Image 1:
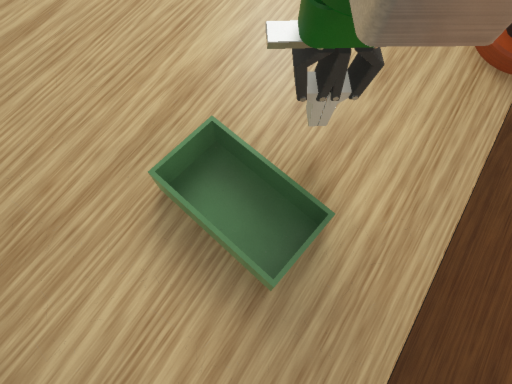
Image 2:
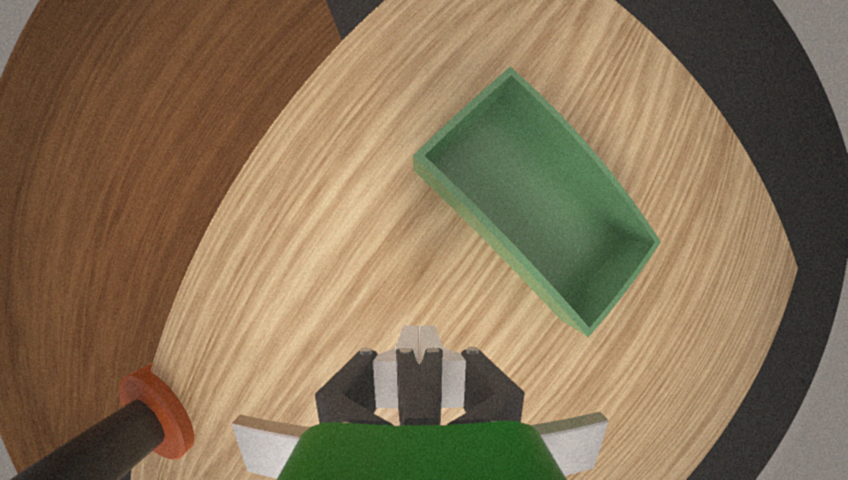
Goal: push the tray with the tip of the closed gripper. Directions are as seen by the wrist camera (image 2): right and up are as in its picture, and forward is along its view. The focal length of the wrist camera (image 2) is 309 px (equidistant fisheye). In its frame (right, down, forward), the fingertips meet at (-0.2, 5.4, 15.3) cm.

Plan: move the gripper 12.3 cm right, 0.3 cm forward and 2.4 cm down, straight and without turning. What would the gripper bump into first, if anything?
Nothing

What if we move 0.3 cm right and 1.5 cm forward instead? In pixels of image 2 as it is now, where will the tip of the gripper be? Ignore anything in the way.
(425, 335)

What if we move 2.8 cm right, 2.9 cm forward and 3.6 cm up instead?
(466, 270)
